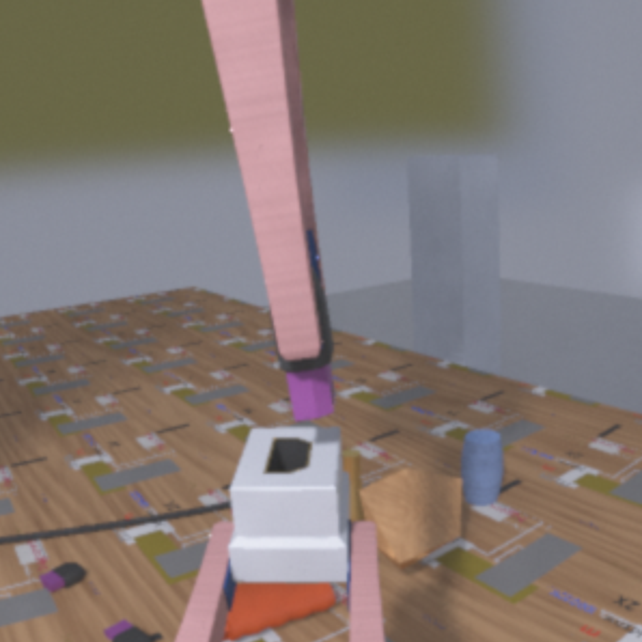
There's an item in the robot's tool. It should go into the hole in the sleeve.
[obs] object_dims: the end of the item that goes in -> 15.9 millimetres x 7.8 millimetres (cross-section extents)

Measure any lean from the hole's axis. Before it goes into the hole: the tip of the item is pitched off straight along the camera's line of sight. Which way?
Toward the lens

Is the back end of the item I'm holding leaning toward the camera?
No.

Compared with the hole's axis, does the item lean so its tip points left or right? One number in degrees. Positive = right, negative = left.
6

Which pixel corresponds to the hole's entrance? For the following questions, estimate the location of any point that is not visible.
(289, 454)

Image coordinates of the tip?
(316, 406)

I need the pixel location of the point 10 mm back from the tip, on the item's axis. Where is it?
(308, 362)

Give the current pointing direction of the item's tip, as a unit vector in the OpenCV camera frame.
[0.16, 0.98, 0.12]

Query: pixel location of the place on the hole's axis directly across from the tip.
(286, 412)

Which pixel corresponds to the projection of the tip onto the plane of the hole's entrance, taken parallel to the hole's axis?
(319, 448)
